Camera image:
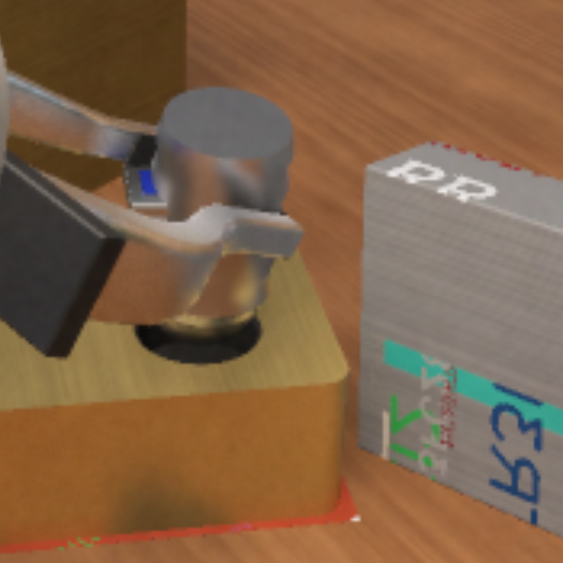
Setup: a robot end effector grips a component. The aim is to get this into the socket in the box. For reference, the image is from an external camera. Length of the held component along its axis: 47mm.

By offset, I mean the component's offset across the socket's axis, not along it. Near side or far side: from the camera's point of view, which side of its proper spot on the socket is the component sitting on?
Far side
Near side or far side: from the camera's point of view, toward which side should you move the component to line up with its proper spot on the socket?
Near side
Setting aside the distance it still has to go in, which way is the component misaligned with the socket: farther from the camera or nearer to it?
Farther
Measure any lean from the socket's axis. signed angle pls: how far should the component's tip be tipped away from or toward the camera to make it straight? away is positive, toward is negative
-5°
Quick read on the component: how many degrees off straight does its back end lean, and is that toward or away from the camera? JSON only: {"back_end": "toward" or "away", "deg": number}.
{"back_end": "toward", "deg": 5}
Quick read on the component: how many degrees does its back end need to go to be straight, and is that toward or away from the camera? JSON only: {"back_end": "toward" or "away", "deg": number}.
{"back_end": "away", "deg": 5}
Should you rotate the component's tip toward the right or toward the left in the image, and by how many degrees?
Toward the right, 5°
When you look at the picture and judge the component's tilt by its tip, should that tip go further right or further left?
The tip should go further right.
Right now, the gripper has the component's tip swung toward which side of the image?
Left
